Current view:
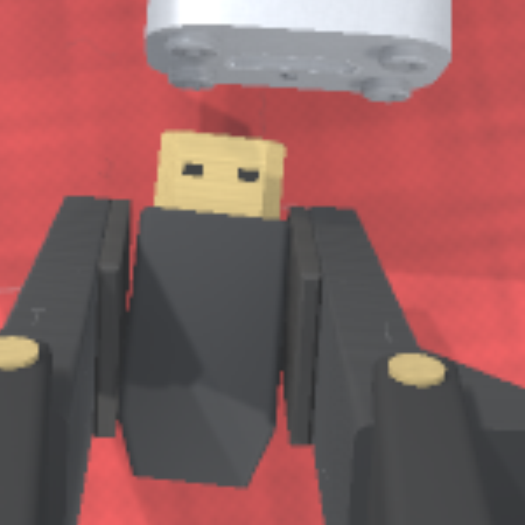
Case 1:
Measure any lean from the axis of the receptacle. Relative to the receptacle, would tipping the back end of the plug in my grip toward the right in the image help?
Yes
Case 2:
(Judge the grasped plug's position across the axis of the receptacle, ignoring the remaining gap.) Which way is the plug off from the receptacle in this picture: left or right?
left
